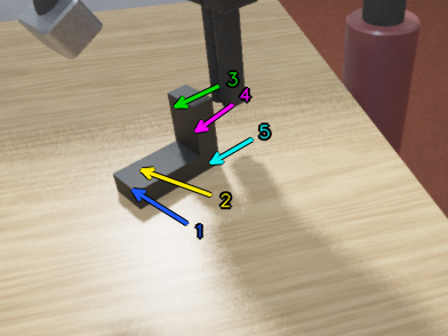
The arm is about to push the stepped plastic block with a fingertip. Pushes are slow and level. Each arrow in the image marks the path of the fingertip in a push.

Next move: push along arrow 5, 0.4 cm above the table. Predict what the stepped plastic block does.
It slides, and turns clockwise by about 10° (seen from above).
